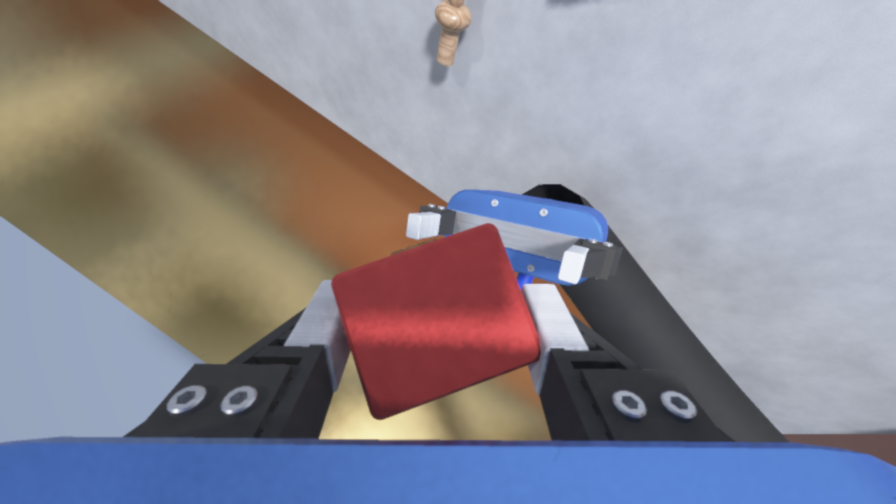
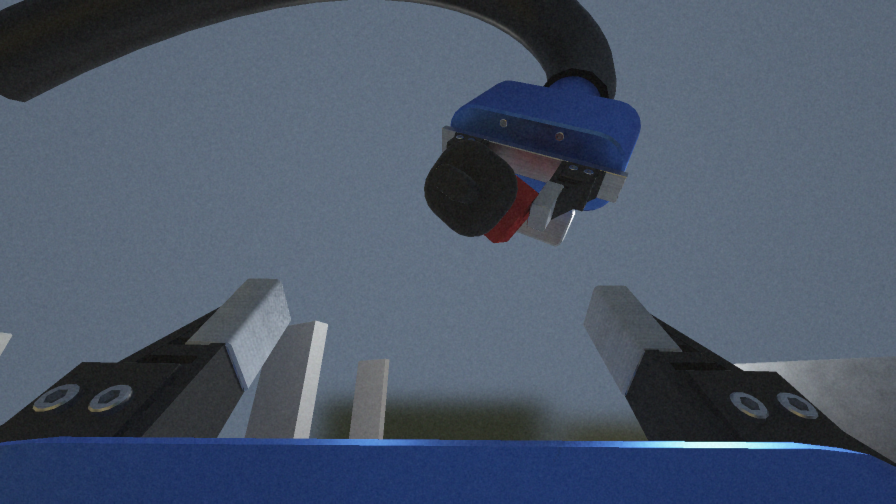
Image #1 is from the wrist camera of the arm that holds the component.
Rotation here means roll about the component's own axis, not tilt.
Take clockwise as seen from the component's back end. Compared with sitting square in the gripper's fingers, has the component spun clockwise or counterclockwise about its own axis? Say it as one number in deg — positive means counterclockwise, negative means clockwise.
20.4
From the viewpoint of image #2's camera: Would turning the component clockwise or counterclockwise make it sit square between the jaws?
Counterclockwise
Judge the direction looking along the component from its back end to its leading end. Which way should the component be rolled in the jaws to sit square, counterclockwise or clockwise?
Clockwise
